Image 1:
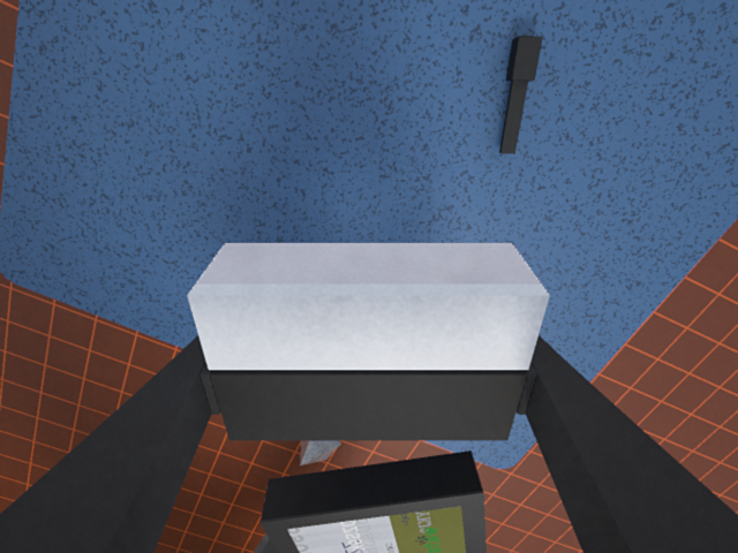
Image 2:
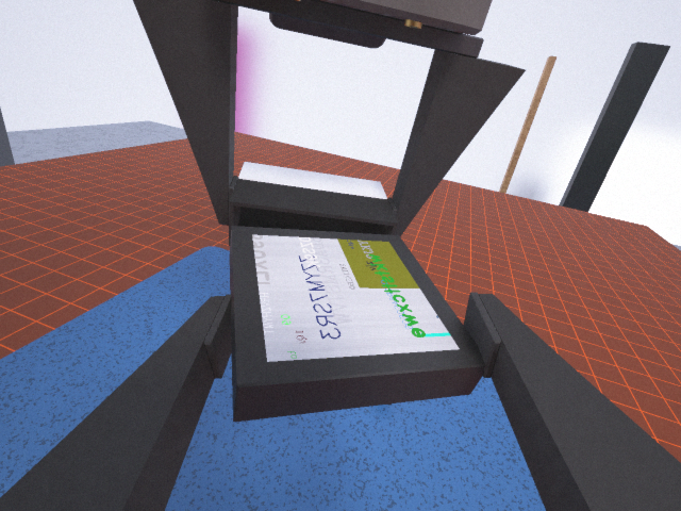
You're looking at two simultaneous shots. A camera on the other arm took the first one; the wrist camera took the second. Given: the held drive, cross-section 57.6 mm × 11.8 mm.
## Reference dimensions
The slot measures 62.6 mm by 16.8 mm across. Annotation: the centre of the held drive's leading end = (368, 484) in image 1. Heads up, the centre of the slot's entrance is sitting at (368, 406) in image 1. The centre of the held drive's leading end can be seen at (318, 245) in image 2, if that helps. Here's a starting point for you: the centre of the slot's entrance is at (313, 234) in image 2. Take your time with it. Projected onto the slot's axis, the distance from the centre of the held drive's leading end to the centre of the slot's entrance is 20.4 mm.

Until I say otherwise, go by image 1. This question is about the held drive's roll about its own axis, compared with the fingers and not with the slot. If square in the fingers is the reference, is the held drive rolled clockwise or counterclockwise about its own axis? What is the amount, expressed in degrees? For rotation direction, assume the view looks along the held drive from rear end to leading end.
15° clockwise
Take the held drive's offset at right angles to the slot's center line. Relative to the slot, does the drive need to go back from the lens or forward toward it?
Back from the lens, 8.3 mm.
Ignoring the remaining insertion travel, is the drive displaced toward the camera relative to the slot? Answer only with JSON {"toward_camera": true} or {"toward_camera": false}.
{"toward_camera": true}
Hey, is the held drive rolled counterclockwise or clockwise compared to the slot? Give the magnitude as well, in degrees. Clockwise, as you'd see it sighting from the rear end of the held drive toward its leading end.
2° clockwise
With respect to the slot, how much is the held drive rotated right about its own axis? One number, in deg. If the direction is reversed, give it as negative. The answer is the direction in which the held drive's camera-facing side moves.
2
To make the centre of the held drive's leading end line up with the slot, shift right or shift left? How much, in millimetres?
0.1 mm left
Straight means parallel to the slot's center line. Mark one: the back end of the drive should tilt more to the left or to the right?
left
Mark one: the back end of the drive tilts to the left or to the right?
right
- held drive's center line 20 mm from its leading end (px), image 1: (380, 524)
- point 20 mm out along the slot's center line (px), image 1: (368, 455)
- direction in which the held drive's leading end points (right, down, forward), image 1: [-0.18, -0.85, -0.50]
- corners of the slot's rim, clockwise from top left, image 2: (233, 205), (393, 225), (382, 259), (232, 243)
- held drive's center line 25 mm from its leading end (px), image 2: (336, 293)
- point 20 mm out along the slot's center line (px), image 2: (314, 263)
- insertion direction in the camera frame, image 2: [-0.08, -0.57, 0.82]
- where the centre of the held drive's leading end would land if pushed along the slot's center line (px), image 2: (316, 216)
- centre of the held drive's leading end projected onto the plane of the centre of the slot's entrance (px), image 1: (368, 434)
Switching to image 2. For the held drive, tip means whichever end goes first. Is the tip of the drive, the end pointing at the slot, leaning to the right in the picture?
No
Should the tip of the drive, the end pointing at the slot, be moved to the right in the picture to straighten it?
Yes
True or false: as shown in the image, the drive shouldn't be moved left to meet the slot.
False
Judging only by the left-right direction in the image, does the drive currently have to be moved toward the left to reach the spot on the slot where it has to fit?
Yes
